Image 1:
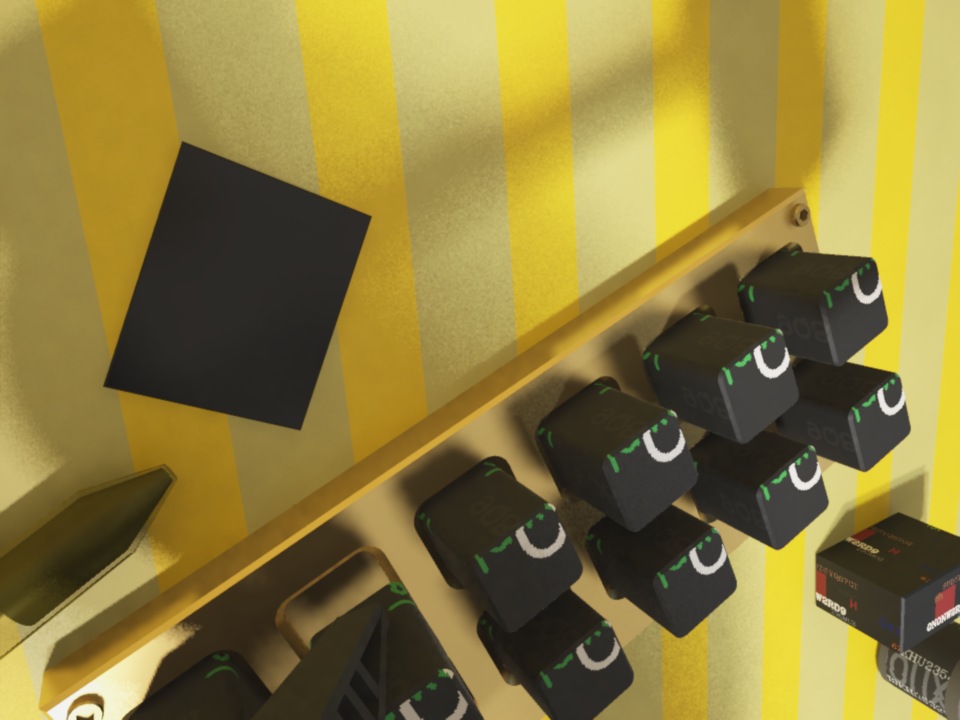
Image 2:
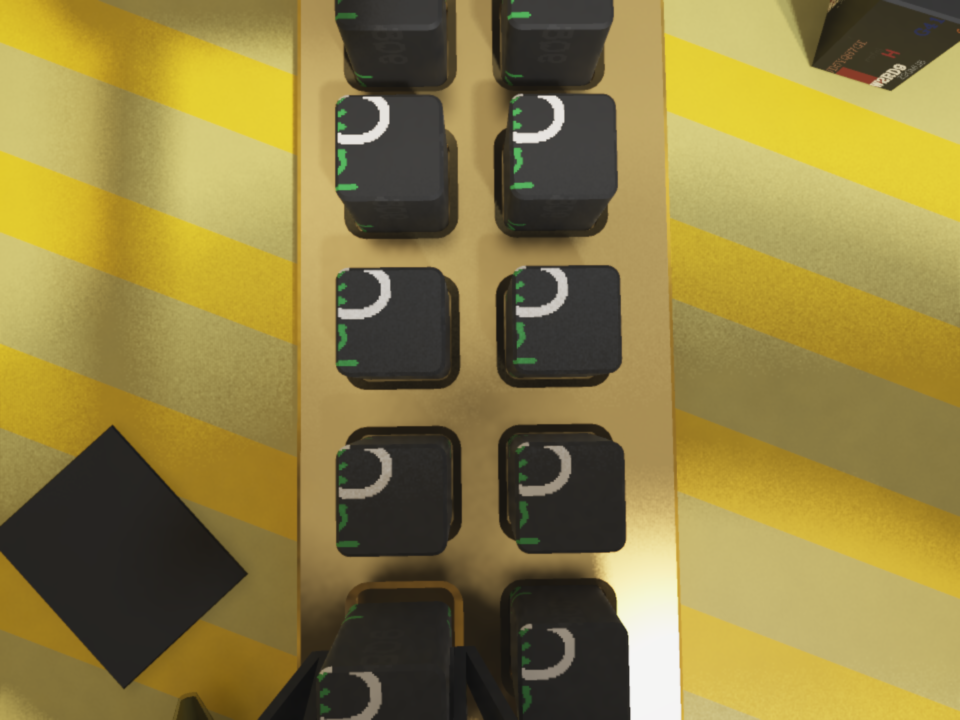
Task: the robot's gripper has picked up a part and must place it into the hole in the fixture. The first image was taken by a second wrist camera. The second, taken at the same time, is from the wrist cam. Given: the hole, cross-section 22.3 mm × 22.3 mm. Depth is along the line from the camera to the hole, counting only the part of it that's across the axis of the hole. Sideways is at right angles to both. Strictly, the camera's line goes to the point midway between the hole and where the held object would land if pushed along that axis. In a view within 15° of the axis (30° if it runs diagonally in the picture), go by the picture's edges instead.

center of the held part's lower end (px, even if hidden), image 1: (376, 642)
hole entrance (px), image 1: (350, 617)
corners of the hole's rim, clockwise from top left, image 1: (279, 614), (370, 549), (415, 620), (331, 684)
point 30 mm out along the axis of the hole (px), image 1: (399, 701)
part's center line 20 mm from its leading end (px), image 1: (404, 708)
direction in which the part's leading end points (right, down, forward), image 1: [-0.39, -0.23, 0.89]
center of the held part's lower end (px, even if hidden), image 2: (400, 652)
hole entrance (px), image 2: (404, 641)
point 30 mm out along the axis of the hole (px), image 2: (388, 698)
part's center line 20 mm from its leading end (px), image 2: (388, 701)
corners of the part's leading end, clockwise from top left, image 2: (350, 606), (447, 603), (449, 698), (353, 701)
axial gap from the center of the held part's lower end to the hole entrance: 12 mm
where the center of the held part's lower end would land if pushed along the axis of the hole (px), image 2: (405, 633)
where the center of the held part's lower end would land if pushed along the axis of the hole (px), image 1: (358, 613)
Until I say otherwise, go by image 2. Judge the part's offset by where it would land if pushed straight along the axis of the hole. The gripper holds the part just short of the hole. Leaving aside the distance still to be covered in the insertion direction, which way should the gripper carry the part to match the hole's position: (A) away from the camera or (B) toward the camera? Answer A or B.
A
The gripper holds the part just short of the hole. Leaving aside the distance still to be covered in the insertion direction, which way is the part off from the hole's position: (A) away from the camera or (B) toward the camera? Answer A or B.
B
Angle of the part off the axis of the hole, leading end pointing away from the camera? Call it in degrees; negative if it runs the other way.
-4
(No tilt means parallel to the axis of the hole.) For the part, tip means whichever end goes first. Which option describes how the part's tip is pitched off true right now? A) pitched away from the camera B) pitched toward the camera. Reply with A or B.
B
